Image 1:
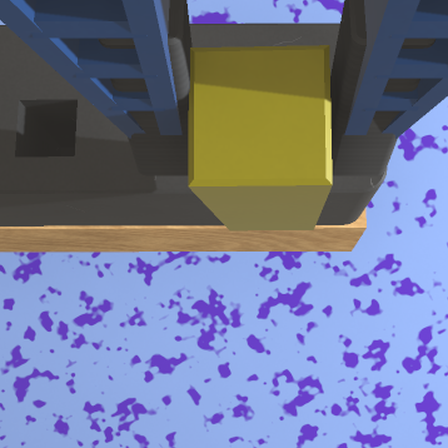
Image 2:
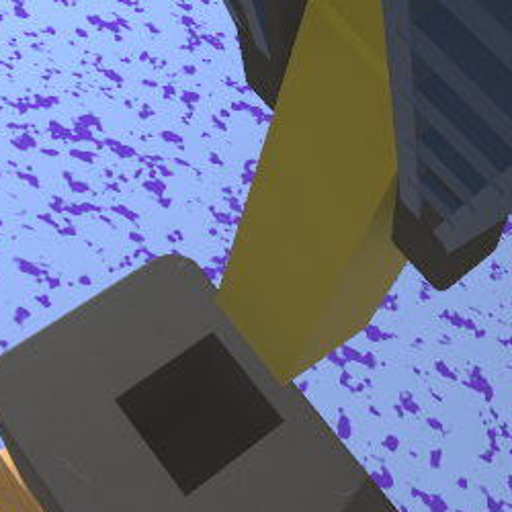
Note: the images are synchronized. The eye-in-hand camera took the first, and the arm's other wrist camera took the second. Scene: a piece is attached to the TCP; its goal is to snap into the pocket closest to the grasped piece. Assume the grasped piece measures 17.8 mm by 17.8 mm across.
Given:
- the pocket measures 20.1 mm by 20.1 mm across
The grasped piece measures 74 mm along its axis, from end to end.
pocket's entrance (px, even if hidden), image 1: (267, 126)
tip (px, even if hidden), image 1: (271, 189)
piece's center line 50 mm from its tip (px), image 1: (264, 147)
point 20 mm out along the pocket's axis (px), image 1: (268, 99)
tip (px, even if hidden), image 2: (290, 316)
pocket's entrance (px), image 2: (199, 410)
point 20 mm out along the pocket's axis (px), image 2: (203, 368)
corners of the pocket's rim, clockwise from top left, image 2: (113, 399), (212, 331), (284, 421), (185, 496)
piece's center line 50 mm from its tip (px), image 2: (369, 147)
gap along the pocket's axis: 13.5 mm
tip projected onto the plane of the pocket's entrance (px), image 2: (282, 346)
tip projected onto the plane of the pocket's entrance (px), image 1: (270, 201)

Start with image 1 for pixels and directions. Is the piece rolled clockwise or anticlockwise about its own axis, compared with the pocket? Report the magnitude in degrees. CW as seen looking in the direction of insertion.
0°

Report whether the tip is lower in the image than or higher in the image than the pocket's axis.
lower

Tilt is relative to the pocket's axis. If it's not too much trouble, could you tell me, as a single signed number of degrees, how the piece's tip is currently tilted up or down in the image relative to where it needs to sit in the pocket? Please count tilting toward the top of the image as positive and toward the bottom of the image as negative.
+5°

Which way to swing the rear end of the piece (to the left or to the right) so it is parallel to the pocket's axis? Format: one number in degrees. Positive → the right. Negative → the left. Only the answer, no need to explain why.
2
